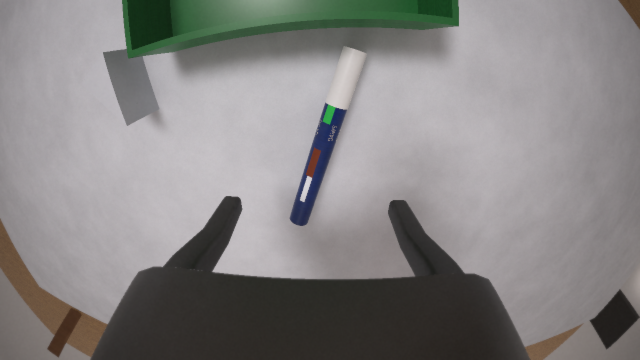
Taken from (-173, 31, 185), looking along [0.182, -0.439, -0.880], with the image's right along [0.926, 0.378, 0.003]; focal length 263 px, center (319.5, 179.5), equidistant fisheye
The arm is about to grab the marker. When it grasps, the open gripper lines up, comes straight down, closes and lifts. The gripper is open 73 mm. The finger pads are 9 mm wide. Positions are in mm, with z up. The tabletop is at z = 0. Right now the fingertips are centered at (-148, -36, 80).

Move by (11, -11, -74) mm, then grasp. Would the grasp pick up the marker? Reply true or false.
false

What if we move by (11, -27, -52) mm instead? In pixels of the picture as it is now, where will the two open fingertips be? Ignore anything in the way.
(265, 198) and (366, 200)

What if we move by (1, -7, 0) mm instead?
(239, 215) and (382, 218)

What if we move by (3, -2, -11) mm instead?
(252, 197) and (387, 200)
